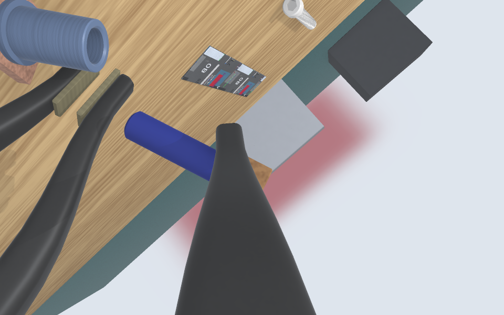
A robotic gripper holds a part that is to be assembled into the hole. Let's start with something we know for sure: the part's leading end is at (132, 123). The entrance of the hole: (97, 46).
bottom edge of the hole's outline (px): (95, 64)
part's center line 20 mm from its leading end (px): (178, 147)
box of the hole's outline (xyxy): [87, 28, 105, 64]
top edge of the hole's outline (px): (99, 28)
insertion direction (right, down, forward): [-0.98, -0.17, -0.01]
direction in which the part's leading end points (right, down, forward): [-0.89, -0.46, 0.04]
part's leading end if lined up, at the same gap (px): (139, 54)
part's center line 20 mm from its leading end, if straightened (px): (184, 133)
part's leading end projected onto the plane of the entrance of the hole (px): (91, 116)
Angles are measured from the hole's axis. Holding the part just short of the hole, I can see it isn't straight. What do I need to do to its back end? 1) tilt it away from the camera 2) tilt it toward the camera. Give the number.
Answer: 1
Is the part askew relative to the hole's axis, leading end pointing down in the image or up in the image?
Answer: up
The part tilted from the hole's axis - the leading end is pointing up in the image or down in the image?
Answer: up
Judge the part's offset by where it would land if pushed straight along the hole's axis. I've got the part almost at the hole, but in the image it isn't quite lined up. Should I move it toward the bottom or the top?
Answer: top
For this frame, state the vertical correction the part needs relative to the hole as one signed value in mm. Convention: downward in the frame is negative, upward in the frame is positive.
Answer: +25.6 mm
